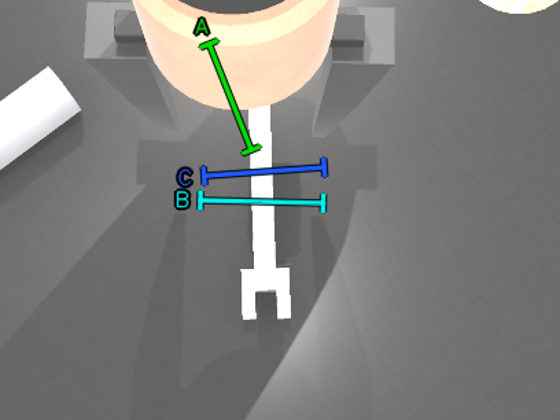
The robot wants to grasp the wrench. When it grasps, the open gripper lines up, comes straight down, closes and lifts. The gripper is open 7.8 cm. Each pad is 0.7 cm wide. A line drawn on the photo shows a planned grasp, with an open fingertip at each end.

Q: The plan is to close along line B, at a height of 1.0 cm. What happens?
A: The fingers miss it, and close on air.
